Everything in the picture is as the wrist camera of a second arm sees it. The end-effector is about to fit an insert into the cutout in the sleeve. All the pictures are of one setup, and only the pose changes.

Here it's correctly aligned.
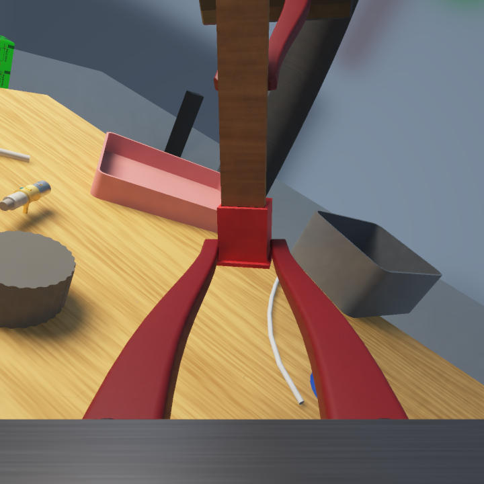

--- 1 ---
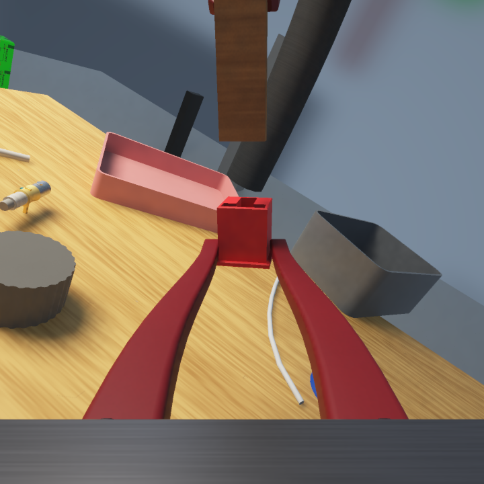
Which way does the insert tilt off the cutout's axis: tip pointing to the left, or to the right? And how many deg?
right, 1°
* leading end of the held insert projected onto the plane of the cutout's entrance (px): (245, 201)
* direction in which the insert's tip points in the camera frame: [0.01, 0.94, 0.35]
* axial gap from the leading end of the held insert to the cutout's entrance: 25.2 mm

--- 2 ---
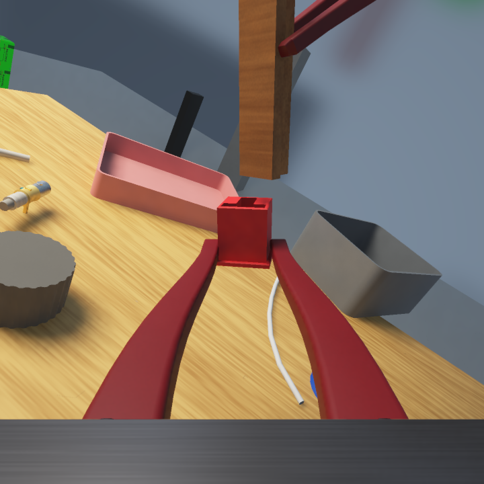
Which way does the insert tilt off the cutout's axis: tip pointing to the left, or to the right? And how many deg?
0°
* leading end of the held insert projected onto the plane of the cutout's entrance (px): (268, 200)
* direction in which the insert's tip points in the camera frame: [0.00, 0.94, 0.35]
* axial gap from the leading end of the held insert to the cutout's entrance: 10.7 mm

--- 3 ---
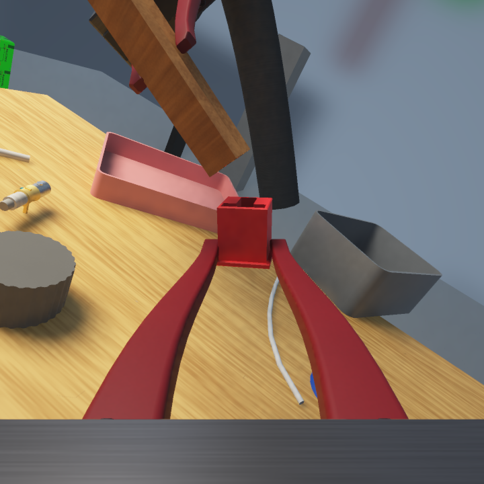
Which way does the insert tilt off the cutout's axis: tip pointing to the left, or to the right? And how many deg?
right, 34°
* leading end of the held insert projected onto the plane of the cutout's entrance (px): (234, 200)
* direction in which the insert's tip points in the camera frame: [0.56, 0.80, 0.20]
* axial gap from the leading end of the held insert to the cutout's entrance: 17.0 mm

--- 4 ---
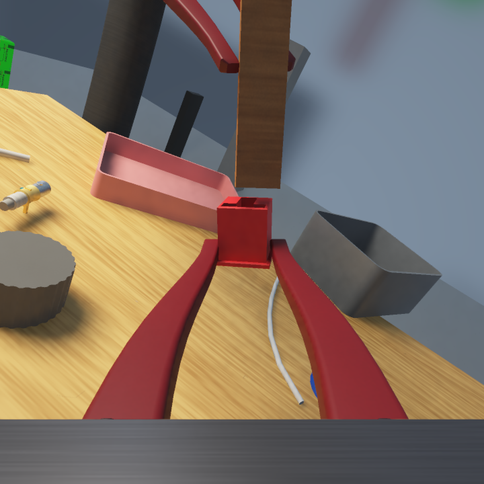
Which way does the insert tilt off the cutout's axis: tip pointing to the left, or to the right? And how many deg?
left, 2°
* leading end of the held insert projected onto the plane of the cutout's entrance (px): (254, 202)
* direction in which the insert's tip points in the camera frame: [-0.04, 0.97, 0.24]
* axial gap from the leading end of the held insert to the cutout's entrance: 6.8 mm

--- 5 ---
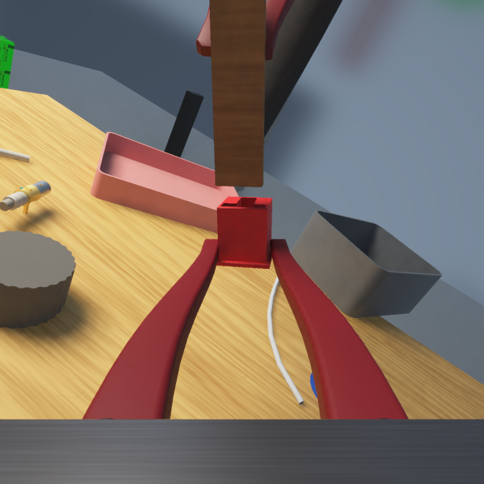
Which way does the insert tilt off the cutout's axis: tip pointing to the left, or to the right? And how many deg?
0°
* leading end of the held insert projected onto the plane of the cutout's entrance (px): (242, 206)
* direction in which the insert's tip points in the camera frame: [0.00, 0.94, 0.35]
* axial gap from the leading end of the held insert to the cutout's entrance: 9.6 mm

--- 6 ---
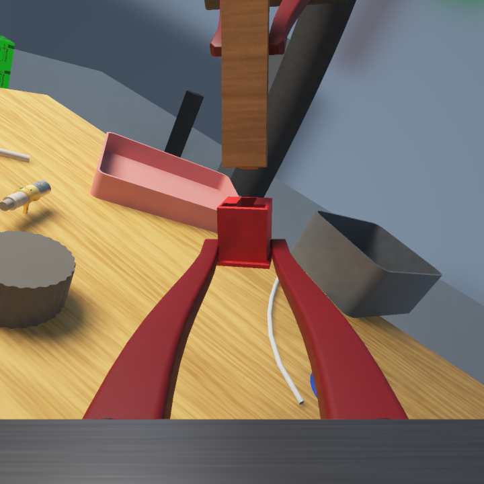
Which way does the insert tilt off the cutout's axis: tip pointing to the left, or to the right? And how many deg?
0°
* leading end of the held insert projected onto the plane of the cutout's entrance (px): (247, 200)
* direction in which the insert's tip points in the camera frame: [0.00, 0.99, 0.16]
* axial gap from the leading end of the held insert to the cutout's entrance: 13.8 mm
